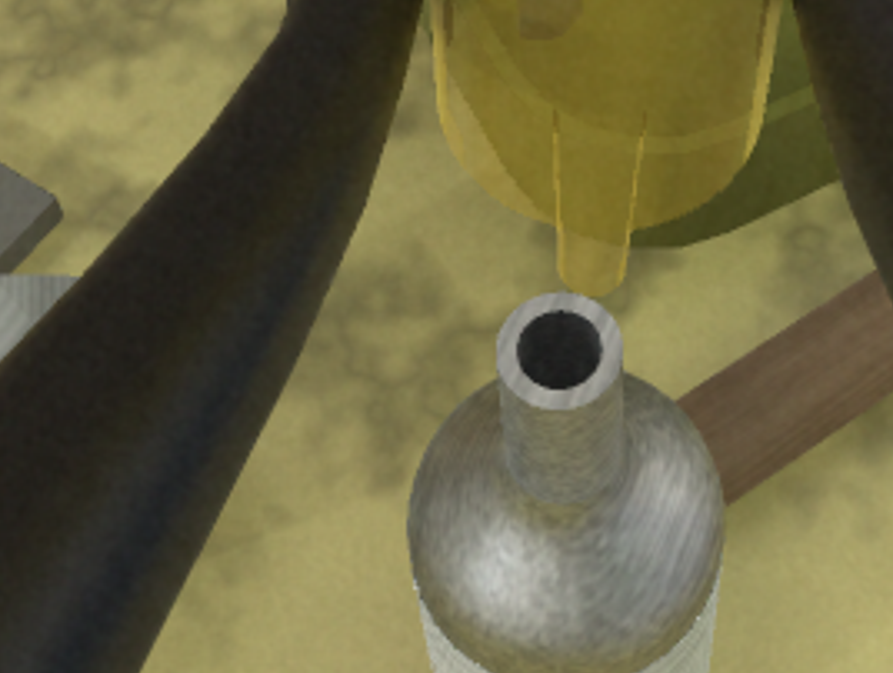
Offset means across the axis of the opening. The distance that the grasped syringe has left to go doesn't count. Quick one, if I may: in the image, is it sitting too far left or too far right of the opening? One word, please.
right
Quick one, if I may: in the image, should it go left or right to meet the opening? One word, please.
left
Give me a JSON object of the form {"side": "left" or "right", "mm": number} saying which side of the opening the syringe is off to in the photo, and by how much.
{"side": "right", "mm": 3}
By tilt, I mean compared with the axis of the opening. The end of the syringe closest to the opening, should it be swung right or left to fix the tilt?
It should be swung right.
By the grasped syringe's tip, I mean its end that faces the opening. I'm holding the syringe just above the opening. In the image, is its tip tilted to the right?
No
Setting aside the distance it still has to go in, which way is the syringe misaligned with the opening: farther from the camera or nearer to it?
Nearer
